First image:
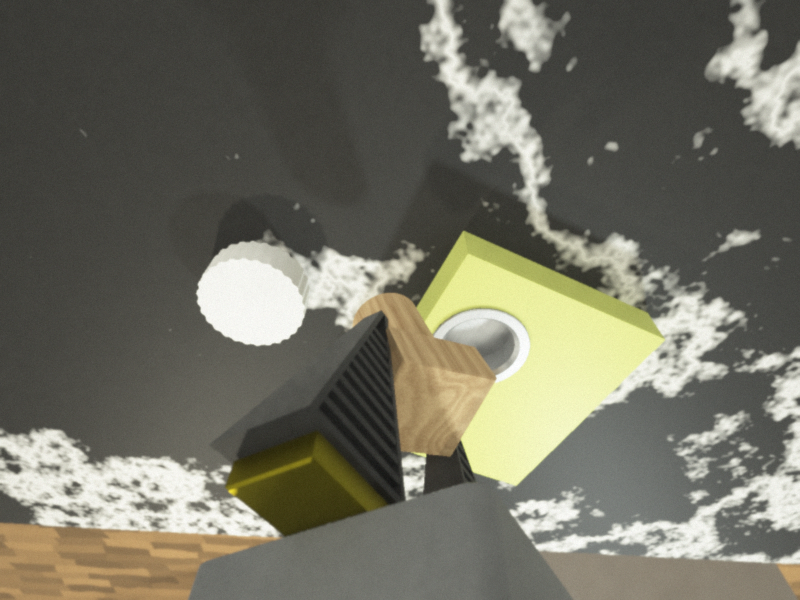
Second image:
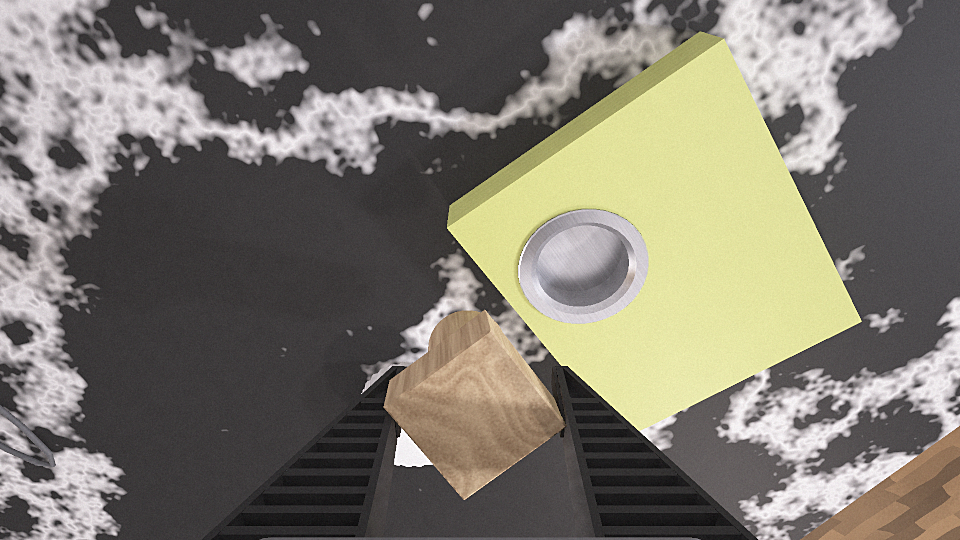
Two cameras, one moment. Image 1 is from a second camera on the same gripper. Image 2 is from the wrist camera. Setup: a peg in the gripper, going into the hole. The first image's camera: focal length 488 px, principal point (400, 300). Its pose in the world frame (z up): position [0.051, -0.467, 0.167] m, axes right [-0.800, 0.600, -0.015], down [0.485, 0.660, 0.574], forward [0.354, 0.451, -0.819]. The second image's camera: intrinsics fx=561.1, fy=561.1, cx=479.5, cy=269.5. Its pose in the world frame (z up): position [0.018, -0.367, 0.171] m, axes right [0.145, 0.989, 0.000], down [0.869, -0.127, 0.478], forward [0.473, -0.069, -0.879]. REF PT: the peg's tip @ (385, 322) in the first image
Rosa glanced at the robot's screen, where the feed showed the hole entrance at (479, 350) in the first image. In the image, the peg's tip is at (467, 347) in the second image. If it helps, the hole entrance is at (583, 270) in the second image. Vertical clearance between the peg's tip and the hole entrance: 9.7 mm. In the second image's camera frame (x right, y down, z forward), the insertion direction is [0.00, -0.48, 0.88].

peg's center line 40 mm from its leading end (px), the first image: (420, 394)
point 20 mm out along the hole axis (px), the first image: (485, 386)
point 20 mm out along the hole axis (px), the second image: (595, 305)
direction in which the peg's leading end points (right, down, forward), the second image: [-0.07, -0.20, 0.98]
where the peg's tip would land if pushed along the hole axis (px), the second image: (467, 330)
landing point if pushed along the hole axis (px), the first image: (386, 306)
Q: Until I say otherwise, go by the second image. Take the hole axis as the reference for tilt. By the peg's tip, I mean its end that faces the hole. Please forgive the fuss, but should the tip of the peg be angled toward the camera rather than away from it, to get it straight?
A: Yes
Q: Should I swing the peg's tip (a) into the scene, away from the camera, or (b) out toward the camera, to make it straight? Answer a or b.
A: b
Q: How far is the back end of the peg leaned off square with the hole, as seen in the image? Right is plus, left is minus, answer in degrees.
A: 6°
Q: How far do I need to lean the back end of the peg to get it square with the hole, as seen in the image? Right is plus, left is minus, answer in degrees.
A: -6°
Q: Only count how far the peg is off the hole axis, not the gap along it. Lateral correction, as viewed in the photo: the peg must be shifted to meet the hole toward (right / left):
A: Right
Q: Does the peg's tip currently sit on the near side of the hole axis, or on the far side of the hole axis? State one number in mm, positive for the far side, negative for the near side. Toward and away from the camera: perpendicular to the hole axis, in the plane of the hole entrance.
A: 17
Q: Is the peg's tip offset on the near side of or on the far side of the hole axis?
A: far side
